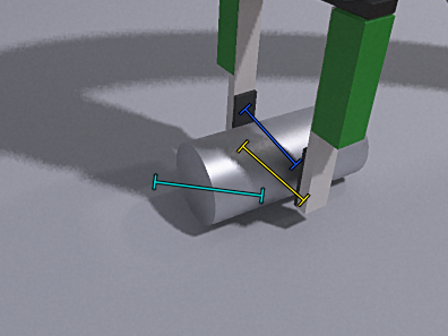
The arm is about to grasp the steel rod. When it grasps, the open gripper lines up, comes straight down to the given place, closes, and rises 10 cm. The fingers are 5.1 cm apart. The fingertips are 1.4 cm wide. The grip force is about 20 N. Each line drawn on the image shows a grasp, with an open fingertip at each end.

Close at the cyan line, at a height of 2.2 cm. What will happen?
A finger hits the steel rod on the way in.
